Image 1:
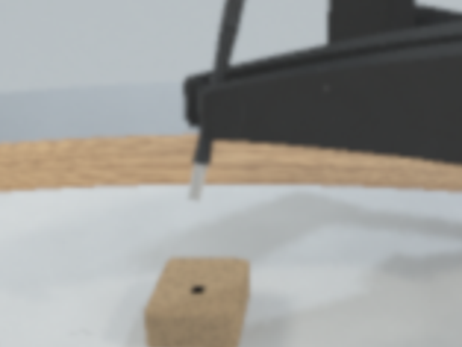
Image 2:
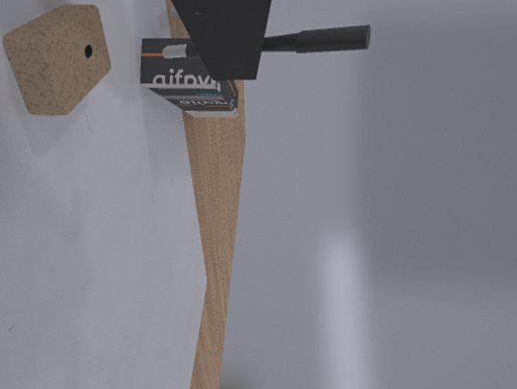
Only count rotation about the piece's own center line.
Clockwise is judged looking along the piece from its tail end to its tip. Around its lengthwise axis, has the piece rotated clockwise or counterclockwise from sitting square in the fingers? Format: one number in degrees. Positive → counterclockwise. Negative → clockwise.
-26
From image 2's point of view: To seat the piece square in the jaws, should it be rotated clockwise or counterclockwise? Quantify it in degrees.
counterclockwise, 26 degrees
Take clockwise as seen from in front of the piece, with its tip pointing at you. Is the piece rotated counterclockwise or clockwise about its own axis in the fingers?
counterclockwise
